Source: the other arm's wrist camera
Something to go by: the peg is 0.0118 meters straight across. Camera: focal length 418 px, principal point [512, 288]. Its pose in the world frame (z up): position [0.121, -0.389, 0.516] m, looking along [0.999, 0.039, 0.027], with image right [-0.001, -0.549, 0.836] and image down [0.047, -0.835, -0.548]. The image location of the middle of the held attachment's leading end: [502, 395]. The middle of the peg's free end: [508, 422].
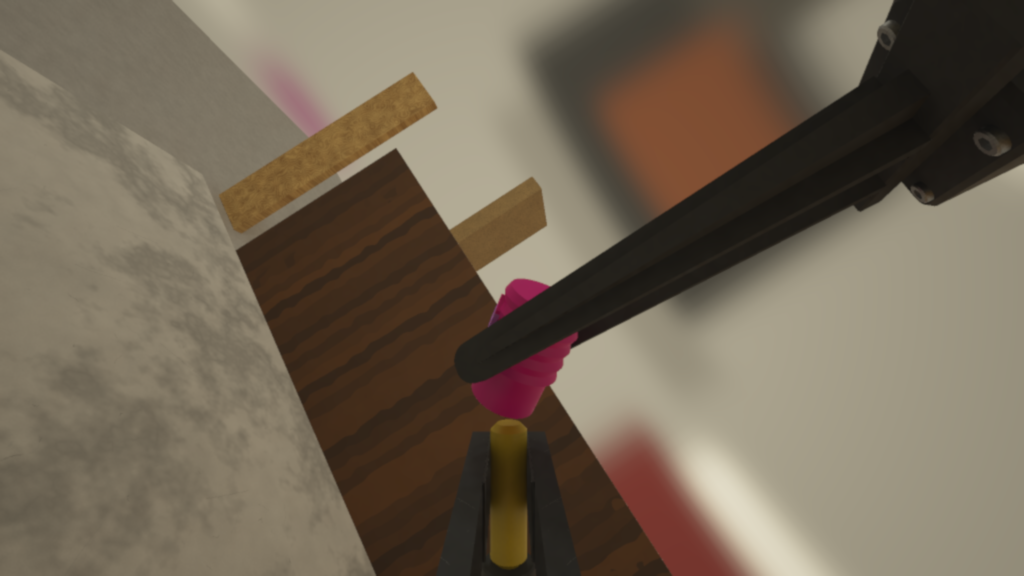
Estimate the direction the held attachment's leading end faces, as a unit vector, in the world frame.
[0.35, -0.51, -0.78]

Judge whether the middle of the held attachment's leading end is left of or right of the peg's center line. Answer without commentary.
left

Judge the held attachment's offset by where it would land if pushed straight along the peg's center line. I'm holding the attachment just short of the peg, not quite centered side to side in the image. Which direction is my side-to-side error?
Leftward.

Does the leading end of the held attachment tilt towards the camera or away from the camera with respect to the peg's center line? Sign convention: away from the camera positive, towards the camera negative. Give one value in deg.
+23

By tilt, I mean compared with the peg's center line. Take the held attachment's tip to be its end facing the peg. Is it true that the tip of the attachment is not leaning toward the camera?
Yes

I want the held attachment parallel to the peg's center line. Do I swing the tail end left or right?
left

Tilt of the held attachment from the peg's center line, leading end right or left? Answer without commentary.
left

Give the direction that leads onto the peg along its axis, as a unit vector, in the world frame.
[0.00, -0.84, -0.55]

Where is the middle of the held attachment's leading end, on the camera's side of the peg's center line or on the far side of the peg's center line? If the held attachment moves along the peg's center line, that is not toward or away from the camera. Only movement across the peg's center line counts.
camera's side

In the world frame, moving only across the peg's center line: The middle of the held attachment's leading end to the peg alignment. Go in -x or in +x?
+x

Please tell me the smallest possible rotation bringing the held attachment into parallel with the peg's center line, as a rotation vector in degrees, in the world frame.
[-22, 12, -18]
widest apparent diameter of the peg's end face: 24 px
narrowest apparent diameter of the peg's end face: 7 px
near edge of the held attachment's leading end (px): [497, 415]
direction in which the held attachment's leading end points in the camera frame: [-0.37, 0.87, 0.31]
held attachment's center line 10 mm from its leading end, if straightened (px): [502, 364]
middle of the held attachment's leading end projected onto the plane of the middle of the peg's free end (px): [502, 426]
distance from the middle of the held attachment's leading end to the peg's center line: 4.8 mm
